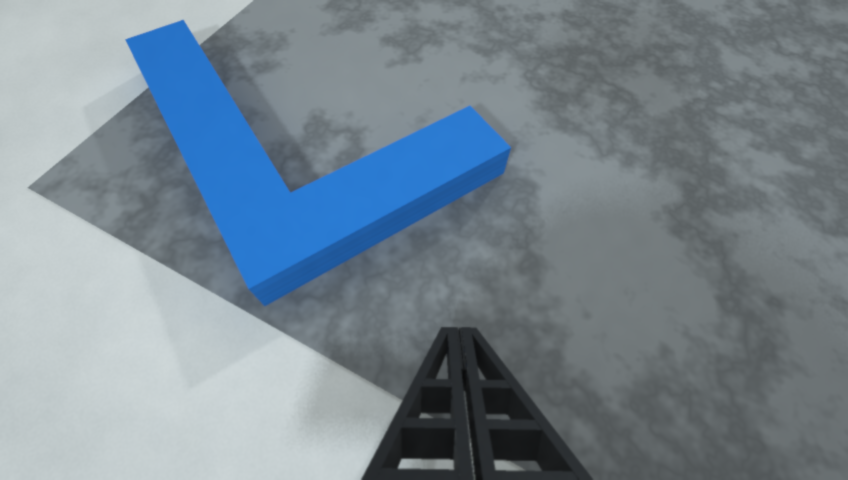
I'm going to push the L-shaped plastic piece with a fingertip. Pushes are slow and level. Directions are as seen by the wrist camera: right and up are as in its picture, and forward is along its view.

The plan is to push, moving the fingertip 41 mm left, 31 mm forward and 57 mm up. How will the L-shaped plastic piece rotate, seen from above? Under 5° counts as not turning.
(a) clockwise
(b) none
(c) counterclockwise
c

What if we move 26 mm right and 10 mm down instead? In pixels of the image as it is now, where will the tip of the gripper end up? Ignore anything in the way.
(554, 373)
